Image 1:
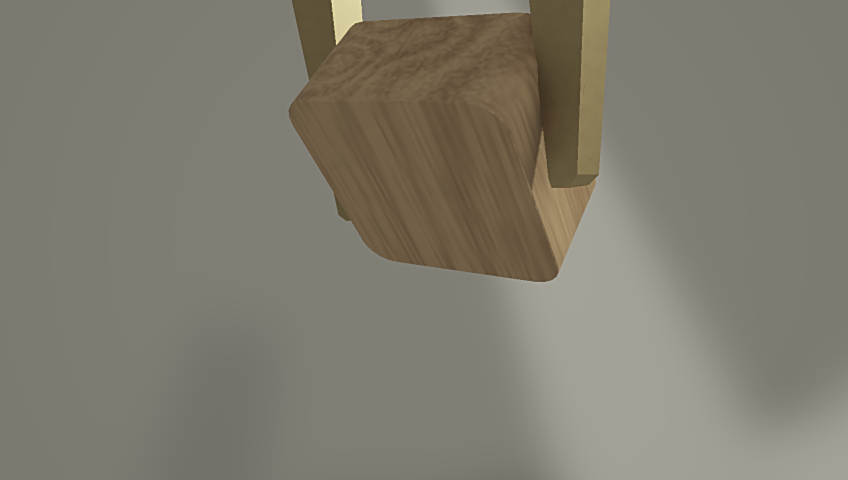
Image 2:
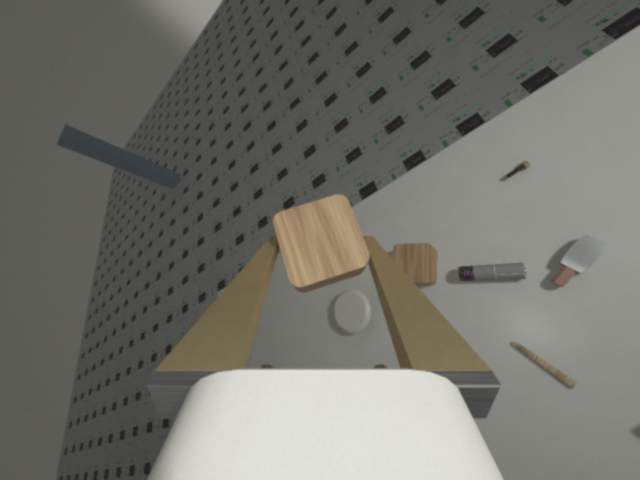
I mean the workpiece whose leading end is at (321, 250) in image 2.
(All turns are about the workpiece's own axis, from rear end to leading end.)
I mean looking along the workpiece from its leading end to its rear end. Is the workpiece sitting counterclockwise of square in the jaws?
no

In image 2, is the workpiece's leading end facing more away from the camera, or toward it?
away

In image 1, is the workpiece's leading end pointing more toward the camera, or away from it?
toward
